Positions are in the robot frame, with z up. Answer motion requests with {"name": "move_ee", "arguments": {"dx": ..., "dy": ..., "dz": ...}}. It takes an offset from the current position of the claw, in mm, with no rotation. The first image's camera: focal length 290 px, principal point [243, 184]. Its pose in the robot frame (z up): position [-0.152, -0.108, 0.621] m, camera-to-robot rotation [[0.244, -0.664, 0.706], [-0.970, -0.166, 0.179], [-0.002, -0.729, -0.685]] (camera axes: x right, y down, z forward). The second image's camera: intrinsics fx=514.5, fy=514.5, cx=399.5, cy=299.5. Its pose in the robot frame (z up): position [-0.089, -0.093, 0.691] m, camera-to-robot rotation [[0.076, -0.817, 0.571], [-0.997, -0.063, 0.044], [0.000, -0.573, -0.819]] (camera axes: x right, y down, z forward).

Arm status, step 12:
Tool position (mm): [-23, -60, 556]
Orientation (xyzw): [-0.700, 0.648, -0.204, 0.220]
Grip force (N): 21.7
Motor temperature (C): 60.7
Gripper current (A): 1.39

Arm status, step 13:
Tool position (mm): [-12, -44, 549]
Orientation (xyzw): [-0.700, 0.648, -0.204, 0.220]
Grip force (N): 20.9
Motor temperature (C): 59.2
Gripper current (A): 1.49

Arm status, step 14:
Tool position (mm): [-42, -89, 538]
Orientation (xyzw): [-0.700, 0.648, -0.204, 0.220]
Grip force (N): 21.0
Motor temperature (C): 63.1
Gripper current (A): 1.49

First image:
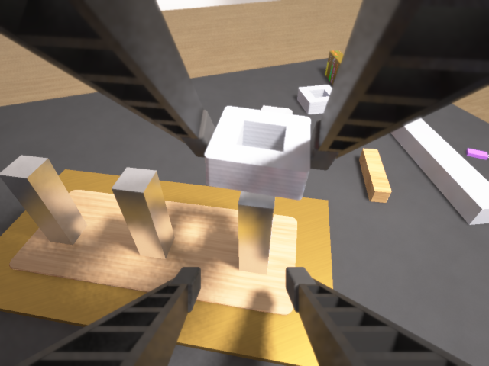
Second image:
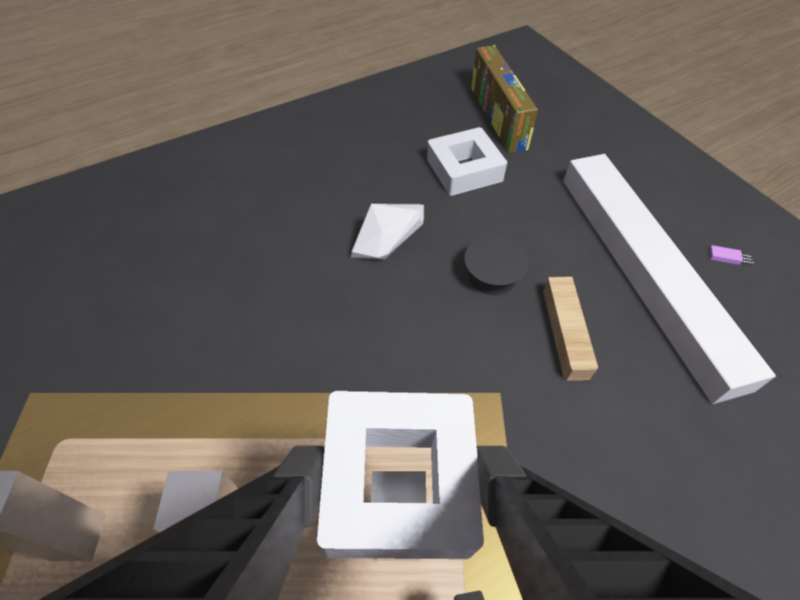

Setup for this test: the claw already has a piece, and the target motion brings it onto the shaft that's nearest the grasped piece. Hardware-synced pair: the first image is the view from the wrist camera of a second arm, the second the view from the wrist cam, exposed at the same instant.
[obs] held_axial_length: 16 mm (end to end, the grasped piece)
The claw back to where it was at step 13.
{"name": "move_ee", "arguments": {"dx": 30, "dy": 45, "dz": 11}}

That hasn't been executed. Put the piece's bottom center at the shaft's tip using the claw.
{"name": "move_ee", "arguments": {"dx": 0, "dy": 0, "dz": -21}}

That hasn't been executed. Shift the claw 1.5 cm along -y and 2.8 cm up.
{"name": "move_ee", "arguments": {"dx": 0, "dy": -15, "dz": 28}}

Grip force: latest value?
21.0 N
